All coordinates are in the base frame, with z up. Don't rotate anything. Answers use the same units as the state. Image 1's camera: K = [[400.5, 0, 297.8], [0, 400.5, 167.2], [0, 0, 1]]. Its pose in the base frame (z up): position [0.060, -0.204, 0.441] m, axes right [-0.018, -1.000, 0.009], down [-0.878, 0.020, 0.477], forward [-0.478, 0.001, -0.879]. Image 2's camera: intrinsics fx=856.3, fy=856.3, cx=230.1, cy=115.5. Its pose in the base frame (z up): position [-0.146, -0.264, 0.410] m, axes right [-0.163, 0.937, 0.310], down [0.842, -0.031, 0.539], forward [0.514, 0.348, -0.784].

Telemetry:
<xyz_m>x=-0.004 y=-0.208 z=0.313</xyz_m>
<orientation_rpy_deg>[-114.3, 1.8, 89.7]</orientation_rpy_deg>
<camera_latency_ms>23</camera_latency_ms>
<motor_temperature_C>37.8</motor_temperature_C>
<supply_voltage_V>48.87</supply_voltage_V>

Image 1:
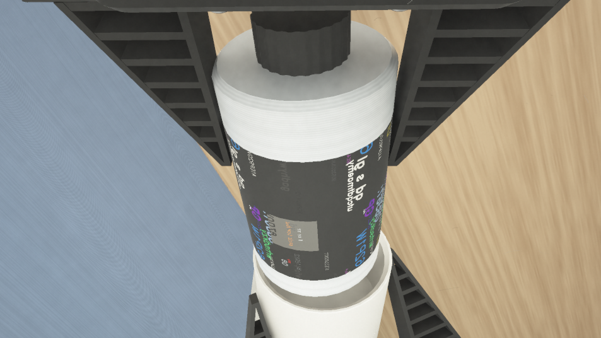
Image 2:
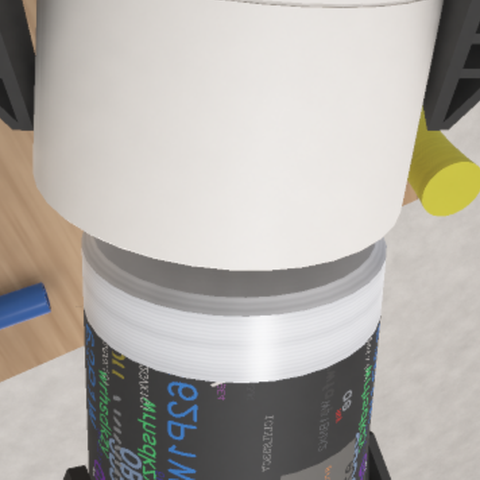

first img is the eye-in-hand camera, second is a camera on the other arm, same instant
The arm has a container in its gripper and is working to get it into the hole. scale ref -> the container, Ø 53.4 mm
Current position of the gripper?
x=-0.004 y=-0.208 z=0.313
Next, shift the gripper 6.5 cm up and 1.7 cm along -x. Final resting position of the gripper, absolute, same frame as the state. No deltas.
x=-0.021 y=-0.208 z=0.378
